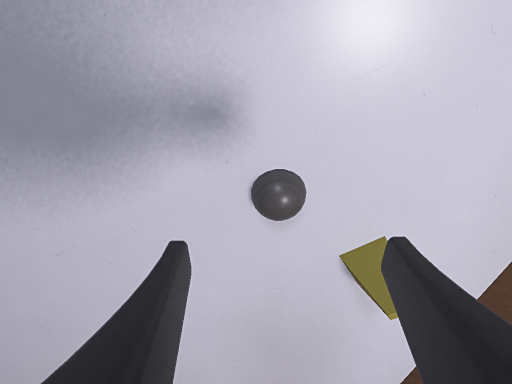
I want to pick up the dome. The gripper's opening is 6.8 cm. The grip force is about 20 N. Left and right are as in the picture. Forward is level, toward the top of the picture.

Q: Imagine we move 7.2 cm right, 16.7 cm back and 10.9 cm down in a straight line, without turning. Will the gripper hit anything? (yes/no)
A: yes
